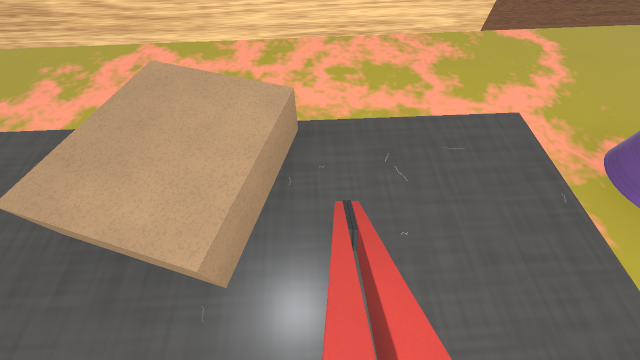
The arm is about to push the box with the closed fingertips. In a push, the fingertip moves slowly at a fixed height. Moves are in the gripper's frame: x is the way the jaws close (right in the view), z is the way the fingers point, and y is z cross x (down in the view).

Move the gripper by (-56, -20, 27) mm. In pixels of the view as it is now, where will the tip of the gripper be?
(251, 159)

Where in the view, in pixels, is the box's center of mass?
(183, 158)

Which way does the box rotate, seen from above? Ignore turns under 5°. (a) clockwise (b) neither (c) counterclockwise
c

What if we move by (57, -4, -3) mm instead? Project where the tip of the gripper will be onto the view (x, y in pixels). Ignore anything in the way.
(454, 204)
